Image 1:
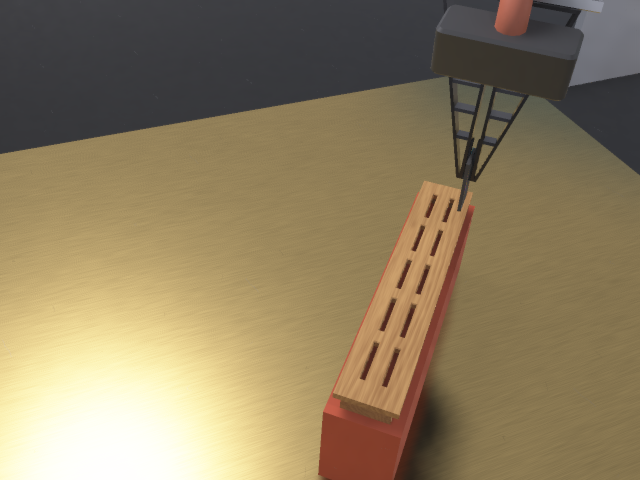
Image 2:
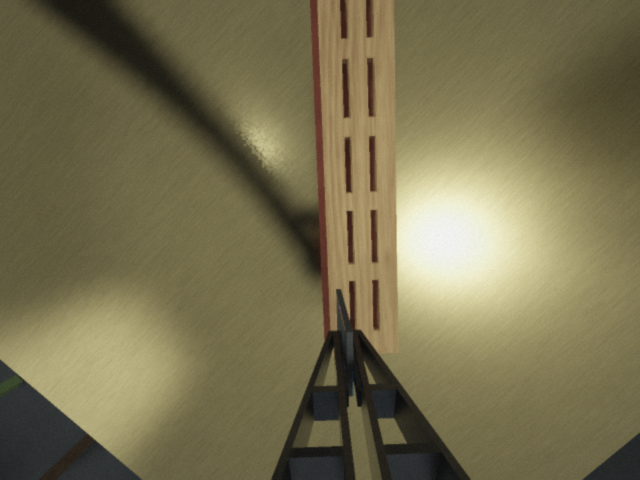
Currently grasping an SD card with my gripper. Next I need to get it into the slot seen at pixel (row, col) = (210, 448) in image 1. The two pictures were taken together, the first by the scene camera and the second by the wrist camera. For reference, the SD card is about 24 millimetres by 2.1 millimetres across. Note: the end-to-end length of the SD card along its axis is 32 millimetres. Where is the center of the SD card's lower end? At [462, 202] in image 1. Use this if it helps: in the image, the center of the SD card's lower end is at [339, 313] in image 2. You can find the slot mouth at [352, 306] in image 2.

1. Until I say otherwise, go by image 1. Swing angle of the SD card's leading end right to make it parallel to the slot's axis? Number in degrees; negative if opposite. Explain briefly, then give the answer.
Leading end at [462, 202]
30 mm back along its center line: [470, 158]
If it were straight, that would be at [471, 162]
The difference has a component of 1.2 px left
At about 1.73 px/mm, that's 1.2 / 1.73 = 0.7 mm
Its back end leans asin(0.7 / 30) = 1° that way, so its leading end points right
Final answer: -1

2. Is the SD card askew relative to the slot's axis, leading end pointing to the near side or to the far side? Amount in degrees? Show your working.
If it were straight, the SD card would be seen about 53° from end-on
It's seen about 61° from end-on
Its back end leans 61 - 53 = 8° to the far side, so its leading end points to the near side
Final answer: 8 degrees to the near side
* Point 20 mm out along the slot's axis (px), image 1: [454, 184]
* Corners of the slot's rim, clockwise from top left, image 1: [450, 198], [454, 199], [446, 222], [442, 221]
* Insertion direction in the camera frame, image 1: [-0.04, 0.74, 0.67]
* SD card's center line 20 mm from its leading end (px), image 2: [345, 342]
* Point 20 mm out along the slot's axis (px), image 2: [358, 324]
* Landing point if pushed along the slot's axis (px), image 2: [337, 307]
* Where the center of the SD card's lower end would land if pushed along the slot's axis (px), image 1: [459, 212]
